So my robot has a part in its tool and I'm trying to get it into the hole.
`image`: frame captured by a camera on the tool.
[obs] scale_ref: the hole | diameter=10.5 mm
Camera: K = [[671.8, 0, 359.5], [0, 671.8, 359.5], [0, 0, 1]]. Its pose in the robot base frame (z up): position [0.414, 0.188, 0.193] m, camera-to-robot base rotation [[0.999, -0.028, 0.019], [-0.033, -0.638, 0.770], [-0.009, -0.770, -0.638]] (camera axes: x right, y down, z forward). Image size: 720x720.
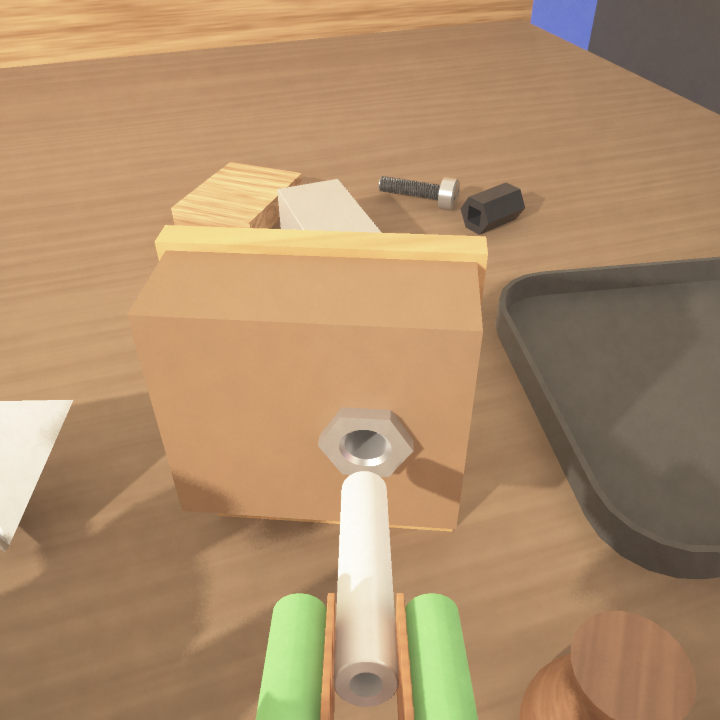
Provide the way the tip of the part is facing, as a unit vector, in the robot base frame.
[0.03, 0.96, -0.28]
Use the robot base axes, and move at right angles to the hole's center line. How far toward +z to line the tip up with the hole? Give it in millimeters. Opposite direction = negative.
-1.4
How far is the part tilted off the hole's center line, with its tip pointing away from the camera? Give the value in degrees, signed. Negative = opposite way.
17
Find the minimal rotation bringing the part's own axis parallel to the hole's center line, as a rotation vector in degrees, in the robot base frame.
[16, -2, -5]
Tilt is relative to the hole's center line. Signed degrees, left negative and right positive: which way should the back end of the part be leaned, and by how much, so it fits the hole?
-4°
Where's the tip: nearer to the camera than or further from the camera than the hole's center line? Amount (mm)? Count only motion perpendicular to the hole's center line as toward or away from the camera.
1.5 mm nearer
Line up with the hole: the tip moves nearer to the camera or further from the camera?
further
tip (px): (364, 490)
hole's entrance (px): (365, 448)
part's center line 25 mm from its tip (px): (364, 565)
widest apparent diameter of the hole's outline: 43 px
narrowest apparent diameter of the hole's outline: 29 px
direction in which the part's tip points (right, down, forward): [0.00, -0.39, 0.92]
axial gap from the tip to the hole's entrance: 14.0 mm
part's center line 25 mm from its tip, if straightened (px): (353, 590)
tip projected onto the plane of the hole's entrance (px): (369, 444)
